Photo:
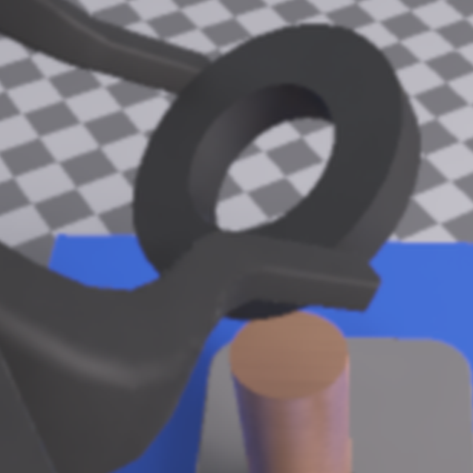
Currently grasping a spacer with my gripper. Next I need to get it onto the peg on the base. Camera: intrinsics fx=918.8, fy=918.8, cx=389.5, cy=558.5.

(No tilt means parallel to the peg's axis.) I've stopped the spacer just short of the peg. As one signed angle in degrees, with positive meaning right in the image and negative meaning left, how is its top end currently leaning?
-26.0°
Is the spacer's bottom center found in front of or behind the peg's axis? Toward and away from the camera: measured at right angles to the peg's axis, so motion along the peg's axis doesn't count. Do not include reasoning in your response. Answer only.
Behind
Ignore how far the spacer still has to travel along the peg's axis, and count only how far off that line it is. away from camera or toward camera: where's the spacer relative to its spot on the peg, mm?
away from camera, 4.4 mm
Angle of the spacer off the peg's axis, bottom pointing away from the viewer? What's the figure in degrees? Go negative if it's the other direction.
11.2
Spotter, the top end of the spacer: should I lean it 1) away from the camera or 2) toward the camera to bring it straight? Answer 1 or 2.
1
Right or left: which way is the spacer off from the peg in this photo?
It's off to the right.
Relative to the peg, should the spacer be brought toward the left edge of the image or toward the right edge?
It should be brought toward the left edge.
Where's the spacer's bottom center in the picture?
(284, 187)
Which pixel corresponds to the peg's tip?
(288, 353)
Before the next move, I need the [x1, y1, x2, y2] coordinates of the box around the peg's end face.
[229, 310, 347, 398]
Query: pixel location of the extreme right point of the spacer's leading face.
(420, 131)
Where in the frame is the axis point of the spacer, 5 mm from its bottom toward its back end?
(265, 164)
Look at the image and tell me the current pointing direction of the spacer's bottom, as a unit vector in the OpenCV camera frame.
[0.39, 0.26, 0.88]
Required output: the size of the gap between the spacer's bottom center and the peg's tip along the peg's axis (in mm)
26.8 mm
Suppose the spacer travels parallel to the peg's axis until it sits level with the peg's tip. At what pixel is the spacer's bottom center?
(296, 331)
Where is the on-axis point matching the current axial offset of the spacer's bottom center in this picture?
(275, 210)
